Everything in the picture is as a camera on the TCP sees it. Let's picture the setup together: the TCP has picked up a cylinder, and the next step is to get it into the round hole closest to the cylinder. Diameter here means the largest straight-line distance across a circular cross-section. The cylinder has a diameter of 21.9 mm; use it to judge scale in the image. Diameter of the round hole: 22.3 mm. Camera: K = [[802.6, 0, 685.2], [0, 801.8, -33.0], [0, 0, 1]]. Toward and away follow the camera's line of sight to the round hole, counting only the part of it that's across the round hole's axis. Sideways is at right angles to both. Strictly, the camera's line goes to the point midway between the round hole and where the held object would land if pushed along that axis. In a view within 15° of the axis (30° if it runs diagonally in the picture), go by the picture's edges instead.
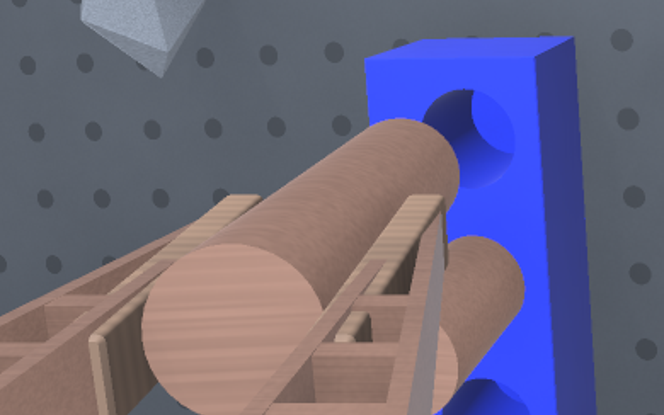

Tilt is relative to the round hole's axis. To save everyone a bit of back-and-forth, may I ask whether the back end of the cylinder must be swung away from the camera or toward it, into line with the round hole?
Away
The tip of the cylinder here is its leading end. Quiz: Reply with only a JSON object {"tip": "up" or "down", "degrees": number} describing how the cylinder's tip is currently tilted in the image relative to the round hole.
{"tip": "up", "degrees": 6}
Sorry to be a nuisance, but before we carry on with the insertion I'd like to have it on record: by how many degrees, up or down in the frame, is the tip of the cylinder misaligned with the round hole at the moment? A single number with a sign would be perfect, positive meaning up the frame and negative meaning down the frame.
+6°
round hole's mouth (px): (467, 139)
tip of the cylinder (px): (401, 175)
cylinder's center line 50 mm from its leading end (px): (260, 308)
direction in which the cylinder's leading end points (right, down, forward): [0.00, -0.08, 1.00]
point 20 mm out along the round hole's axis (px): (420, 168)
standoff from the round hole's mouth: 26 mm
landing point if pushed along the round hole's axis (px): (464, 136)
